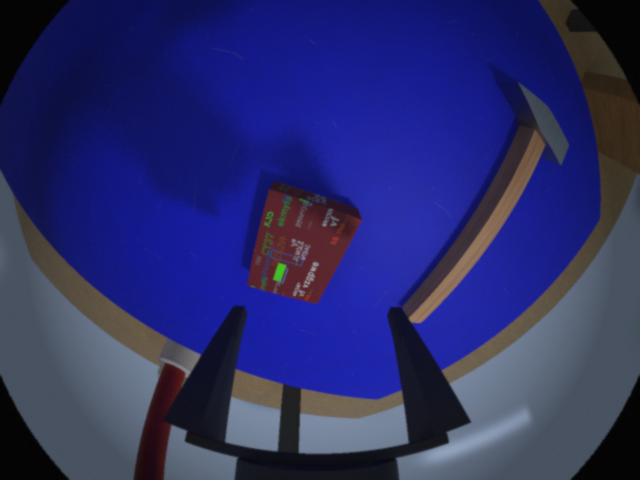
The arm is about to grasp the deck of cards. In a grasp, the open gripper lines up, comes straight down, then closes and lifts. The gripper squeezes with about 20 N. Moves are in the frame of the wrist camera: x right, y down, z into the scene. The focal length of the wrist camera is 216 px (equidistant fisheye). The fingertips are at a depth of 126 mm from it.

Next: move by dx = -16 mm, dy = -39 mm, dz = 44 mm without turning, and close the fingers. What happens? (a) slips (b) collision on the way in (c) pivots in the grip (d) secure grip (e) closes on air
d

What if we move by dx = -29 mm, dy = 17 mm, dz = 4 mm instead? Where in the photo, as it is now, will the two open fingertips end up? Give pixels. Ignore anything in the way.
(212, 327) and (342, 334)

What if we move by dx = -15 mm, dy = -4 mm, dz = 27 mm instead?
(238, 293) and (358, 295)

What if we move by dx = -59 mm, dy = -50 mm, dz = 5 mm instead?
(174, 231) and (294, 231)

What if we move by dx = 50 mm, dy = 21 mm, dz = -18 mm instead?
(326, 356) and (462, 340)
